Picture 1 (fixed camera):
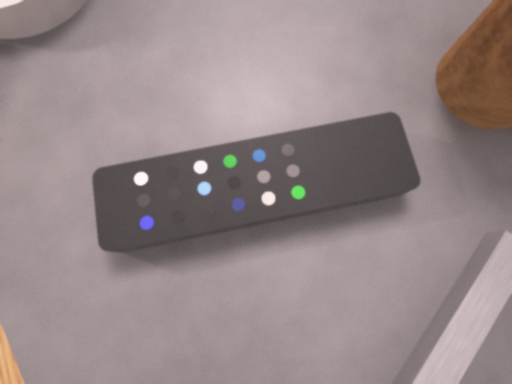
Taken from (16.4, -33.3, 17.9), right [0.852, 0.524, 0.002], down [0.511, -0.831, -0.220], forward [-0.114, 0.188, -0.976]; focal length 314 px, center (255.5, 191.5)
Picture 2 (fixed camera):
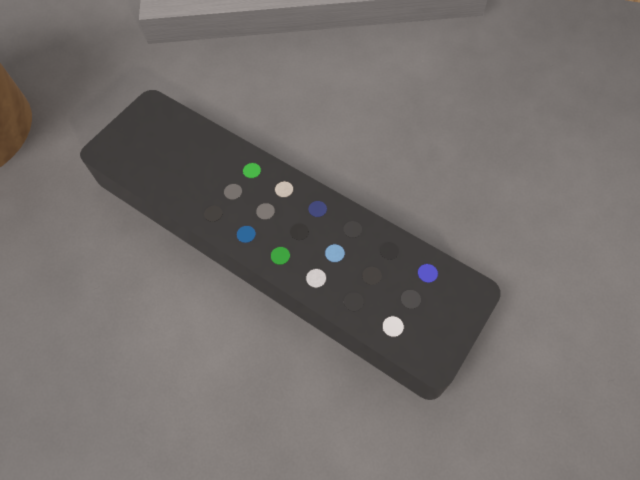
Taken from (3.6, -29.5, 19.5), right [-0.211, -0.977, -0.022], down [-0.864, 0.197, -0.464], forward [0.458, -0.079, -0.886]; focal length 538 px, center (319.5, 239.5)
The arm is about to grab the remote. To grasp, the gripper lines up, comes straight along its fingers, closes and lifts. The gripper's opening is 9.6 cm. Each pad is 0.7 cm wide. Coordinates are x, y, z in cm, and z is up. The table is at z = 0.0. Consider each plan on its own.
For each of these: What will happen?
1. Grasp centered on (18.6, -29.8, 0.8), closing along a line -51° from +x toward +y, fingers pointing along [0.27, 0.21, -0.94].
A finger hits the remote on the way in.
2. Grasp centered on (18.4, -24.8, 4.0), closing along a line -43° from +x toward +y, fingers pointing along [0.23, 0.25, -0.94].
The fingers miss it, and close on air.
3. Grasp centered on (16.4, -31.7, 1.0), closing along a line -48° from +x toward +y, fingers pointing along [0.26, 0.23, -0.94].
A finger hits the remote on the way in.
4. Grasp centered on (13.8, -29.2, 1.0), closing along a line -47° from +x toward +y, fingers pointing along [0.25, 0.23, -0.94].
It's held firmly, and lifts cleanly.
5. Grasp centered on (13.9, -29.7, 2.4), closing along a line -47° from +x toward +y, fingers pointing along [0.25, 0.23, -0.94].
The fingers miss it, and close on air.
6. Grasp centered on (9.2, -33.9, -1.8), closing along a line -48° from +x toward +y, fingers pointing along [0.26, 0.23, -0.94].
A finger hits the table on the way in.
